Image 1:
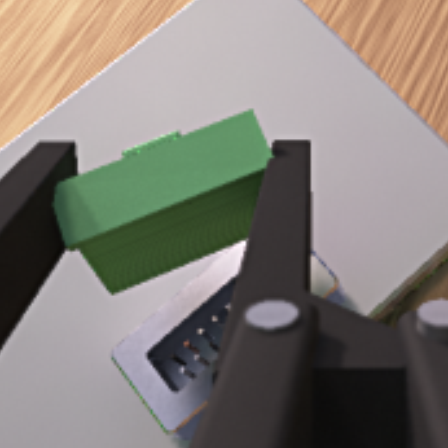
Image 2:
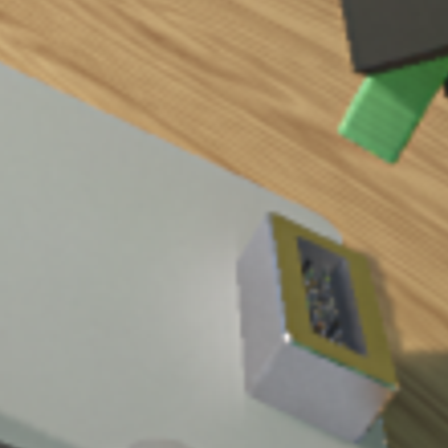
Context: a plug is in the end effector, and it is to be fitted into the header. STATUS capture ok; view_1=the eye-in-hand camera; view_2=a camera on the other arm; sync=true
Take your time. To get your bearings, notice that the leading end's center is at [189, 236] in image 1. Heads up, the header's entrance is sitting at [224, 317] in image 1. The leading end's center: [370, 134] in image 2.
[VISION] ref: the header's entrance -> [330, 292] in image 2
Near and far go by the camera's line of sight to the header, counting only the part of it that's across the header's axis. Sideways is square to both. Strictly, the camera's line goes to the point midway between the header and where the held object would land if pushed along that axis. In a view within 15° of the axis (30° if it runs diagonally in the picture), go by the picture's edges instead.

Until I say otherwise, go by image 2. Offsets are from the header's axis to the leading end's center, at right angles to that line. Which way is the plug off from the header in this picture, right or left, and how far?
Left, 7.2 mm
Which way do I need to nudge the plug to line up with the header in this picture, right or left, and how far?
Right, 7.2 mm
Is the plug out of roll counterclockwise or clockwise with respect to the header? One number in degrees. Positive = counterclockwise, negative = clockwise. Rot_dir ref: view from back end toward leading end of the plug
-17
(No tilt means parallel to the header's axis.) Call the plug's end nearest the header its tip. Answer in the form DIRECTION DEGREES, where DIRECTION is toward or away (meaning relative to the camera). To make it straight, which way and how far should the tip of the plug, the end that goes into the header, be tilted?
away 8
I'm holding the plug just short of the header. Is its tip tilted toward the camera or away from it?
Toward the camera.
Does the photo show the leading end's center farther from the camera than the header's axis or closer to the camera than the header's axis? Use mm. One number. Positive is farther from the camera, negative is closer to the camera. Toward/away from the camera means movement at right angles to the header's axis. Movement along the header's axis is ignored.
2.1
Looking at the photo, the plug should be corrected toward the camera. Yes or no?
Yes
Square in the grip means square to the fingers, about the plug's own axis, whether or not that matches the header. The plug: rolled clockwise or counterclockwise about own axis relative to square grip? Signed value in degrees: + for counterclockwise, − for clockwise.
24
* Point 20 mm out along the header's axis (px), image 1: [191, 287]
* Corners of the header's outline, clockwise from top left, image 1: [143, 354], [271, 243], [303, 281], [174, 395]
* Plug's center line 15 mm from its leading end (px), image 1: [172, 196]
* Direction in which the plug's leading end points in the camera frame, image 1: [-0.02, 0.51, 0.86]
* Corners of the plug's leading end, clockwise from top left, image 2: [350, 105], [400, 134], [394, 167], [336, 133]
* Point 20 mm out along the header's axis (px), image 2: [405, 177]
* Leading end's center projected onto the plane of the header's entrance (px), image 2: [291, 260]
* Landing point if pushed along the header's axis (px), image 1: [224, 273]
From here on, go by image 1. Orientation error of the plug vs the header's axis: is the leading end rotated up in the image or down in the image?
Down
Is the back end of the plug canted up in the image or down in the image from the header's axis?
Up
